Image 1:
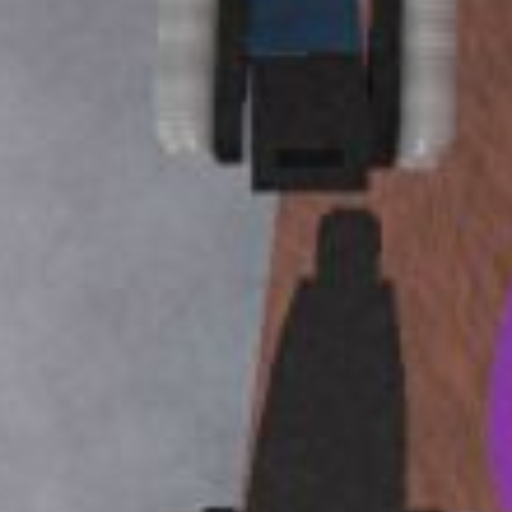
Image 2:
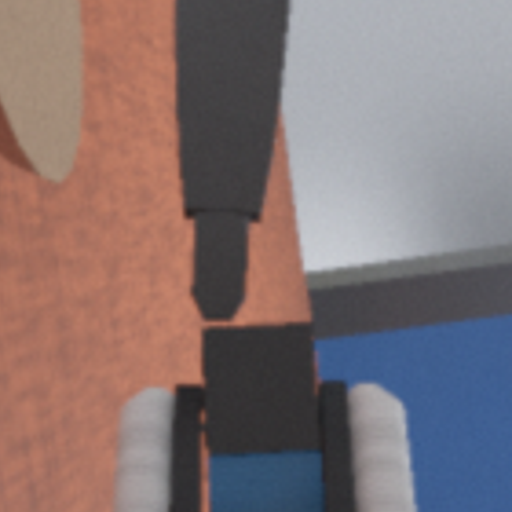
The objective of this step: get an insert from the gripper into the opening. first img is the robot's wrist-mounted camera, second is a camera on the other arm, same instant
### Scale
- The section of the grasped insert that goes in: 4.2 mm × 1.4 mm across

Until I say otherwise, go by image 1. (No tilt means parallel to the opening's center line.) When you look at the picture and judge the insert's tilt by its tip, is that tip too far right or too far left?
The tip is too far right.
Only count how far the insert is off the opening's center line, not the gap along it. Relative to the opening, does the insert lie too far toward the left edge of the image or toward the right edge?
It lies too far toward the right edge.
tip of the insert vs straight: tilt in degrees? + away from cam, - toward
-3°
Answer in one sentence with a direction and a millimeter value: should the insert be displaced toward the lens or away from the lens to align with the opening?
It should be displaced 3.0 mm toward the lens.
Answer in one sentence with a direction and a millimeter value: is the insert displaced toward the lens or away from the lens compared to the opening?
It is displaced 3.0 mm away from the lens.
